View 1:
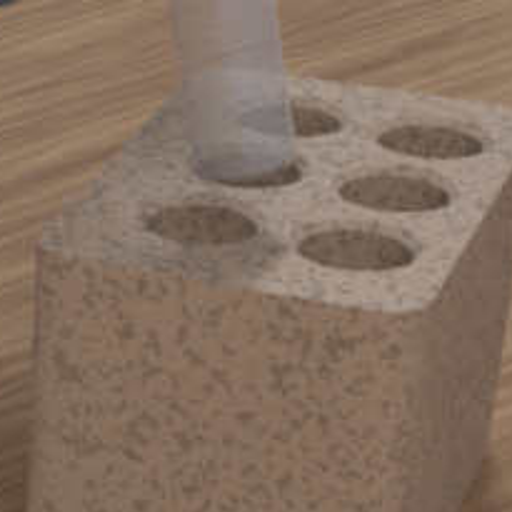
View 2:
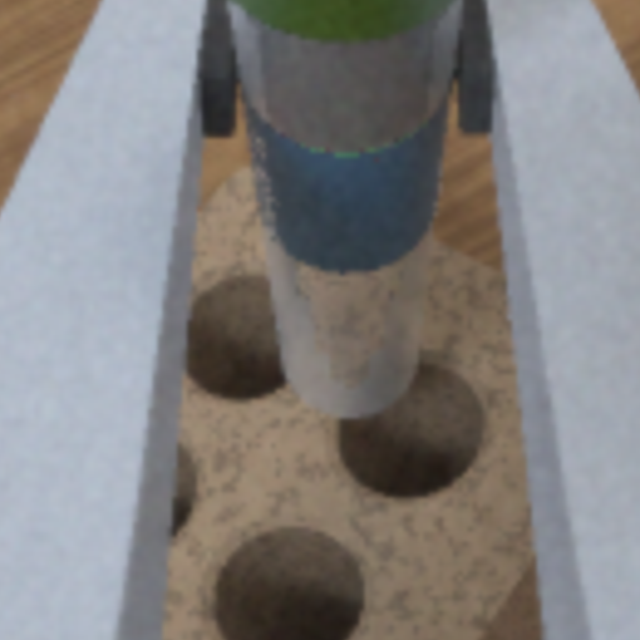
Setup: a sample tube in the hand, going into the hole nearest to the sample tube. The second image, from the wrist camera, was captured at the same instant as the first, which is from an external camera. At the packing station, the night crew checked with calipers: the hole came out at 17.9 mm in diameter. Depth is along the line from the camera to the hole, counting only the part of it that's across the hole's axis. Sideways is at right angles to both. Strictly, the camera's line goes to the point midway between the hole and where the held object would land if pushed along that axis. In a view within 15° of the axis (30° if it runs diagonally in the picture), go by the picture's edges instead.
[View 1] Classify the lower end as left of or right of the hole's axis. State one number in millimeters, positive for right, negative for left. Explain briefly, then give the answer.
Lower end at (247, 166), hole at (202, 218)
Gap along the axis ≈ 10.4 mm
Pushed straight in, it lands at (241, 229)
Its miss has a component of 40.1 px right
Scale that way ≈ 6.36 px/mm
Offset = 40.1 / 6.36 = 6.3 mm
=> 6.3
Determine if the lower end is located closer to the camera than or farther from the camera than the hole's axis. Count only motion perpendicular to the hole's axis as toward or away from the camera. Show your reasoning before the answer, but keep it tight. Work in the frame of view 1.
View 1: lower end at (247, 166), hole at (202, 218)
View 2: lower end at (349, 355), hole at (407, 425)
Let g be the gap along the axis, d the offset away from view 1's camera, and s the offset to the right in view 1
s ≈ 6.3 mm
In view 1 it looks 8.3 mm out along the axis: 0.92 g + 0.39 d = 8.3
In view 2 it looks 10.3 mm out along the axis: 0.4 g - 0.67 d + 0.62 s = 10.3
Solving: g = 10.4 mm, d = -3.3 mm
=> Closer
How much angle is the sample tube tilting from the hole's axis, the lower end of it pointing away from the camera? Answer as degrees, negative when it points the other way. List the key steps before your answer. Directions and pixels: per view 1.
If it were straight, the sample tube would be seen about 69° from end-on
It's seen about 73° from end-on
Its rear end leans 73 - 69 = 4° farther from the camera, so its lower end points closer to the camera
=> -4
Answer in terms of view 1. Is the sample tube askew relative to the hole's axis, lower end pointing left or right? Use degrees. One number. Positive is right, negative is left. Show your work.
Lower end at (247, 166)
20 mm back along its center line: (227, 40)
If it were straight, that would be at (258, 41)
The difference has a component of 31.5 px left
At about 6.68 px/mm, that's 31.5 / 6.68 = 4.7 mm
Its rear end leans asin(4.7 / 20) = 14° that way, so its lower end points right
=> 14
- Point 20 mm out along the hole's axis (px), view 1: (212, 97)
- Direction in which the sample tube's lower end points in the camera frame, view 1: [0.23, 0.87, 0.45]
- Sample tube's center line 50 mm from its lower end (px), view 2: (347, 202)
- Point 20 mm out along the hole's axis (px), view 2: (375, 360)
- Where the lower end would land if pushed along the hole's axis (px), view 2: (367, 389)
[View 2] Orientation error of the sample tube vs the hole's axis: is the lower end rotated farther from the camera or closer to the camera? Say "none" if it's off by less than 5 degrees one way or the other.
Farther
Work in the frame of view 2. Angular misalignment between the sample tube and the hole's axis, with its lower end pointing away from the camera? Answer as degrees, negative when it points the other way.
12
